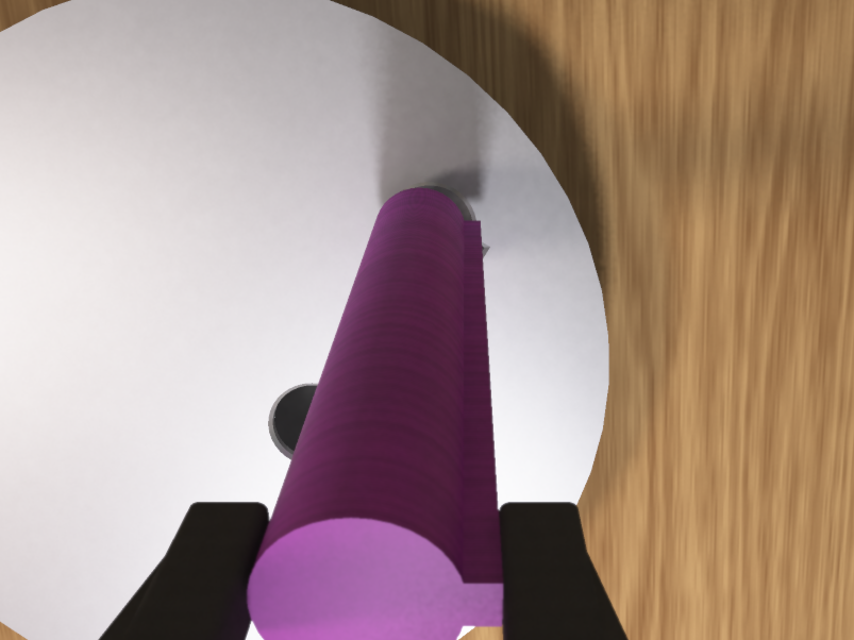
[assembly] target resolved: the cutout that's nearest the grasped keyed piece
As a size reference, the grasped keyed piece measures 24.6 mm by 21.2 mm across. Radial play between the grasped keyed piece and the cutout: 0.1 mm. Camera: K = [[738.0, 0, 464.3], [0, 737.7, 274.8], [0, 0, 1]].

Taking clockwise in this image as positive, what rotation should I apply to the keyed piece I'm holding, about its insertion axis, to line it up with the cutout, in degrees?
+31°
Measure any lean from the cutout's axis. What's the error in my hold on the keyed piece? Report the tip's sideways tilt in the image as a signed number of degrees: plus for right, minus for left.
2°
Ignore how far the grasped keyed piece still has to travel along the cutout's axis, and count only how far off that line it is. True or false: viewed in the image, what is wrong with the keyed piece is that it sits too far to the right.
False
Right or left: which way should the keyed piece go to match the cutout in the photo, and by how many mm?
Right, 2 mm
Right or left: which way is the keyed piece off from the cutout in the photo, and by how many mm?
Left, 2 mm
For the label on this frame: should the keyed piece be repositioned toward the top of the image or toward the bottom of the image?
Bottom
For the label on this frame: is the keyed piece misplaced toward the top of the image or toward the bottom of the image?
Top
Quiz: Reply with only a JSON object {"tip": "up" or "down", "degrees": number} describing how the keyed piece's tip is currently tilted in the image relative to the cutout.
{"tip": "up", "degrees": 9}
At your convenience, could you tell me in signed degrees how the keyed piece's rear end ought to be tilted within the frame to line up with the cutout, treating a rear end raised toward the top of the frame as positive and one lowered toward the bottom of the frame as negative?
+9°
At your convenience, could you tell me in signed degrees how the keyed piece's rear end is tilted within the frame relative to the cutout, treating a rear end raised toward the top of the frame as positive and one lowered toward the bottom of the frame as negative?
-9°
